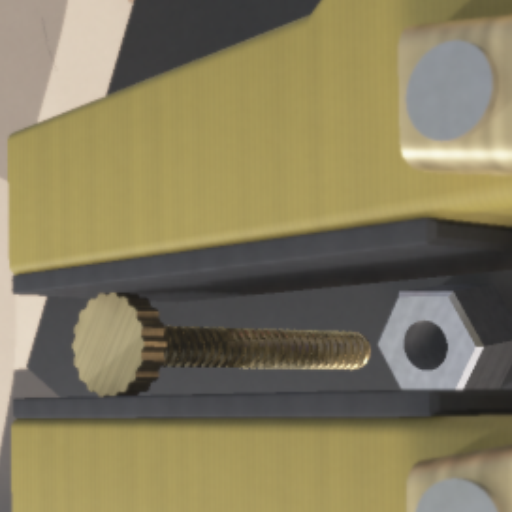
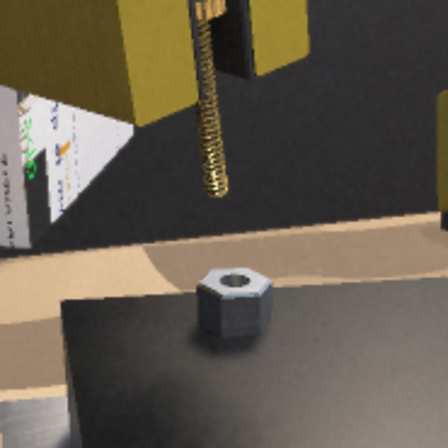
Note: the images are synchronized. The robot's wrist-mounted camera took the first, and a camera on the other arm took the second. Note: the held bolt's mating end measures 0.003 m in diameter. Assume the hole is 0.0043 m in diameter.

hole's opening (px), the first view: (425, 345)
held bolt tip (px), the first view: (356, 350)
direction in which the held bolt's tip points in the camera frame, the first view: [0.82, 0.00, 0.57]
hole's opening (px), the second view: (234, 280)
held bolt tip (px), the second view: (216, 192)
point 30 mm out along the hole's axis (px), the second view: (235, 56)
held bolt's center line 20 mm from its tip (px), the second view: (199, 41)
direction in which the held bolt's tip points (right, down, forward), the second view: [0.03, 0.80, 0.60]
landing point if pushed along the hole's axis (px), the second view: (217, 277)
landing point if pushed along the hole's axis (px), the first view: (449, 332)
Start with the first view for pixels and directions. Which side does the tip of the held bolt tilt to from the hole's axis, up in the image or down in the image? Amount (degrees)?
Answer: down, 8°
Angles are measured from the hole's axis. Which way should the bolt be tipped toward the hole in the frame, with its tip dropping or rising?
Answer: rising
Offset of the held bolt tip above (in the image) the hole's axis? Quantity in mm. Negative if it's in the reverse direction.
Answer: 1
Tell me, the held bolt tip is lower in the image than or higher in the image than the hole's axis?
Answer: higher
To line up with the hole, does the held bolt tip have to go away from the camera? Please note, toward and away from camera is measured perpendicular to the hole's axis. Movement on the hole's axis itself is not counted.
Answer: yes
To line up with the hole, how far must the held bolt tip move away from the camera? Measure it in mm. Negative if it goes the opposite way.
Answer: 3
